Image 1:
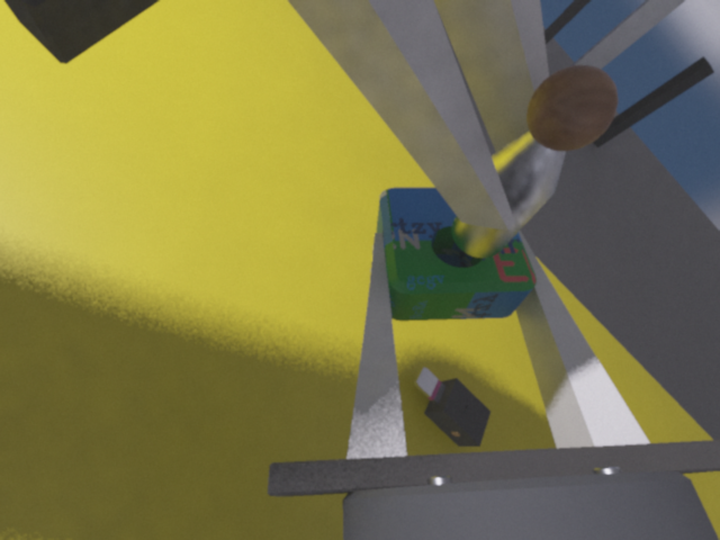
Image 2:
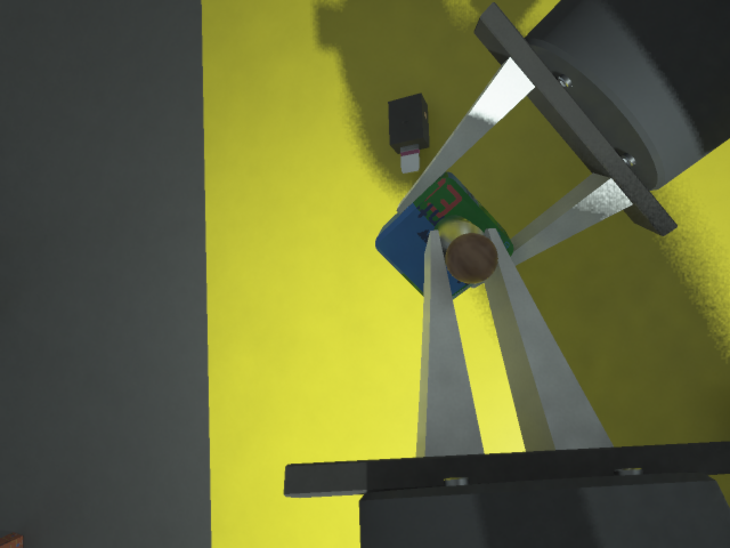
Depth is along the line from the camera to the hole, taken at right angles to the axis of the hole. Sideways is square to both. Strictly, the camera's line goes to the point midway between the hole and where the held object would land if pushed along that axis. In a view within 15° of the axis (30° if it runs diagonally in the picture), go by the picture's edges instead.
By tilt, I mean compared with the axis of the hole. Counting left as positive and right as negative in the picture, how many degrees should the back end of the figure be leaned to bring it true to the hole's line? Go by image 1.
7°
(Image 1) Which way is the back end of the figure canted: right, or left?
It's canted right.
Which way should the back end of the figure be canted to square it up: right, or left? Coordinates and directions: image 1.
It should be canted left.
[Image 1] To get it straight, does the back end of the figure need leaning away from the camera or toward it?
Away from the camera
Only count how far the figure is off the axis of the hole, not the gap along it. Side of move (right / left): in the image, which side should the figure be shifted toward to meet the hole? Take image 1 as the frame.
Left
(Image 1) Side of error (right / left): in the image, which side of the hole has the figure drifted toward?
Right
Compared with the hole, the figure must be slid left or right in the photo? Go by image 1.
Left
